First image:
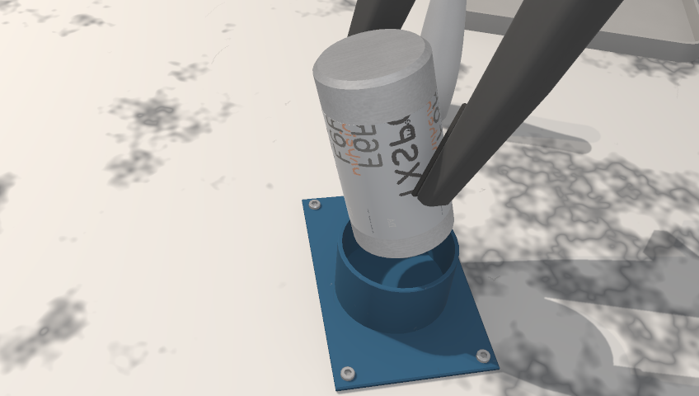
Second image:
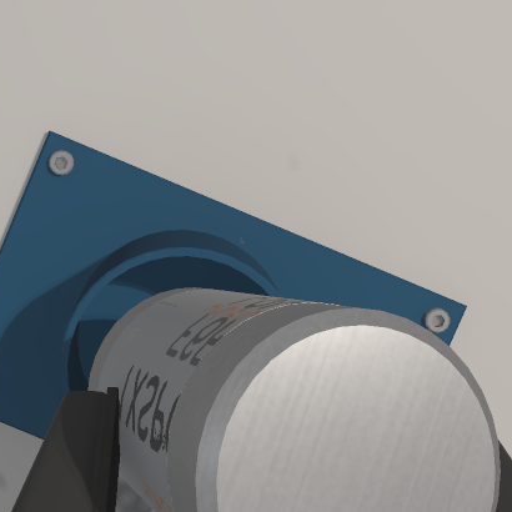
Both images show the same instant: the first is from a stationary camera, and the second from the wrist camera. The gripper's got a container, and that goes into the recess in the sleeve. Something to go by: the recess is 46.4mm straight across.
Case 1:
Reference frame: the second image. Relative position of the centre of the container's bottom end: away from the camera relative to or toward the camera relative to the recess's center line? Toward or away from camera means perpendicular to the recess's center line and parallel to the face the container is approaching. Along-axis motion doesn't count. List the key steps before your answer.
The second image: leading end at (189, 392), recess at (182, 370)
The first image: leading end at (403, 226), recess at (398, 242)
Let g be the gap along the axis, d the offset away from the second image's camera, and s the offset to the right in the second image
s ≈ 0.9 mm
In the second image it looks 4.3 mm out along the axis: 0.26 g + 0.97 d - 0.01 s = 4.3
In the first image it looks 6.6 mm out along the axis: 0.67 g + 0.55 d + 0.5 s = 6.6
Solving: g = 7.1 mm, d = 2.5 mm
So: Away
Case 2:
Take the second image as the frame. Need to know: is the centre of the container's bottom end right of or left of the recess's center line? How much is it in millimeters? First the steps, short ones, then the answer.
Leading end at (189, 392), recess at (182, 370)
Gap along the axis ≈ 7.1 mm
Pushed straight in, it lands at (188, 382)
Its miss has a component of 4.6 px right
Scale that way ≈ 4.96 px/mm
Offset = 4.6 / 4.96 = 0.9 mm
So: Right, 0.9 mm
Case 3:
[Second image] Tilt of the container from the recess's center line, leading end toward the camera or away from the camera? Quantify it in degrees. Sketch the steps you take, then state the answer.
Leading end at (189, 392)
50 mm back along its center line: (281, 438)
If it were straight, that would be at (198, 489)
The difference has a component of 39.1 px toward the camera
At about 6.67 px/mm, that's 39.1 / 6.67 = 5.9 mm
Its back end leans asin(5.9 / 50) = 7° that way, so its leading end points away from the camera
So: Away, 7 degrees
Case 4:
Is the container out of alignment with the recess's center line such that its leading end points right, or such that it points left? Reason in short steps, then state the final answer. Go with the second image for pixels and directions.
Leading end at (189, 392)
50 mm back along its center line: (281, 438)
If it were straight, that would be at (198, 489)
The difference has a component of 87.6 px right
At about 6.83 px/mm, that's 87.6 / 6.83 = 12.8 mm
Its back end leans asin(12.8 / 50) = 15° that way, so its leading end points left
So: Left
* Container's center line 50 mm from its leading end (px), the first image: (383, 121)
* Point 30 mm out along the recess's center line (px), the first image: (407, 190)
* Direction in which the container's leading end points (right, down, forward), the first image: [0.19, 0.78, 0.60]
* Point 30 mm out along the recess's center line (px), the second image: (185, 415)
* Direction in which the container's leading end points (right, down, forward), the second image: [-0.25, 0.07, 0.97]
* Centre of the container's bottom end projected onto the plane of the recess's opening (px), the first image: (401, 238)
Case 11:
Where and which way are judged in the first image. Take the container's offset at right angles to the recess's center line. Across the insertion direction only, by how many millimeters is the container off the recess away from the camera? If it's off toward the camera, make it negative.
+2.5 mm
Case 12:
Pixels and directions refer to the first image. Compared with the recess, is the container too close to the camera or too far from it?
Too far
